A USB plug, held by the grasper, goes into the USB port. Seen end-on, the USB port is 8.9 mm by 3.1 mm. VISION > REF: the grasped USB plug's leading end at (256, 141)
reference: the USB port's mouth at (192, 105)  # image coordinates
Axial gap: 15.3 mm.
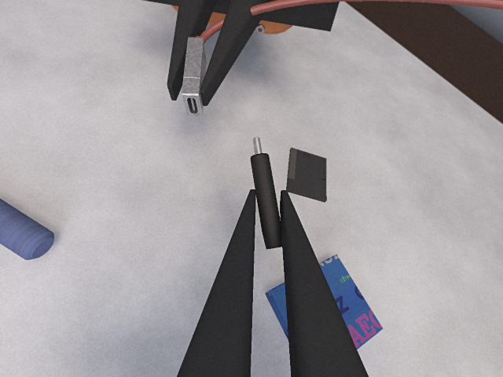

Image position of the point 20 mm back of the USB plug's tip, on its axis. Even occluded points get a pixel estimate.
(265, 195)
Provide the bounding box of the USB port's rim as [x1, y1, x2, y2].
[187, 97, 197, 113]
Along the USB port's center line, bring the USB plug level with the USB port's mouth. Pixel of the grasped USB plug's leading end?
(255, 107)
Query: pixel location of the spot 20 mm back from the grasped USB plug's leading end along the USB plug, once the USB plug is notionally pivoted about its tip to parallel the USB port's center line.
(257, 191)
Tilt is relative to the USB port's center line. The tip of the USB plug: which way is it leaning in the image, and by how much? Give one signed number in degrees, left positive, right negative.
9°
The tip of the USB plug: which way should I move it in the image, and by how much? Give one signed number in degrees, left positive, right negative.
-9°
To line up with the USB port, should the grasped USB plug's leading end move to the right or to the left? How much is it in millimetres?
23 mm left
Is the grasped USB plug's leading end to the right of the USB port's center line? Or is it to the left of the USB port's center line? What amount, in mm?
23 mm right
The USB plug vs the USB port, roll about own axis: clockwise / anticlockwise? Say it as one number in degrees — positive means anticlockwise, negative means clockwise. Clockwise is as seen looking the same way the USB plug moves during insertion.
5
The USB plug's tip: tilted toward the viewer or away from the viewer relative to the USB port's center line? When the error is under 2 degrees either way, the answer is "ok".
Toward
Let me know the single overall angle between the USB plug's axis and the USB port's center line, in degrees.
16
